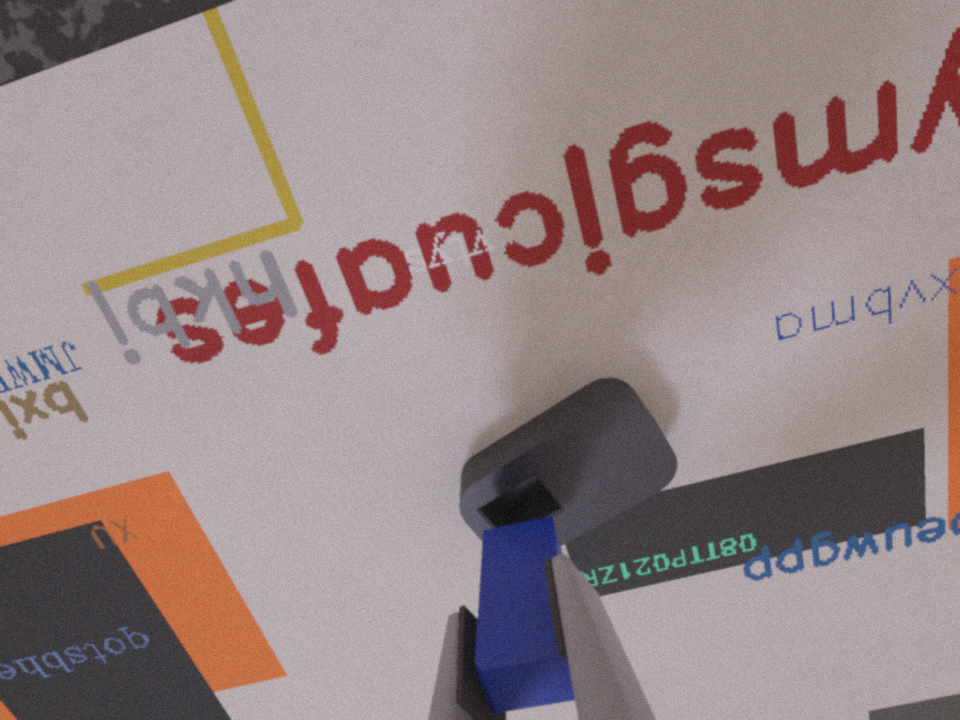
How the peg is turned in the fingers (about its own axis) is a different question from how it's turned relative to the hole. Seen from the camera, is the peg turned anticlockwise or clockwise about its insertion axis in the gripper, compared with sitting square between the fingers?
Clockwise
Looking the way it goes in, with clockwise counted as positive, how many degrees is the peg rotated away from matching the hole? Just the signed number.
+20
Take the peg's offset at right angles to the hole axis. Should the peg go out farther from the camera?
No
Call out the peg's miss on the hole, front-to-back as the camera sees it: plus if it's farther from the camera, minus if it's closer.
+2.2 mm
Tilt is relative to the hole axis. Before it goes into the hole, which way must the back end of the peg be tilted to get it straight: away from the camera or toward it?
The back end must be tilted 4° away from the camera.
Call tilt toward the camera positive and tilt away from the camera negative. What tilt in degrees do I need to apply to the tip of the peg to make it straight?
+4°
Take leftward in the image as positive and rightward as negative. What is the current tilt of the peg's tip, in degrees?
-2°
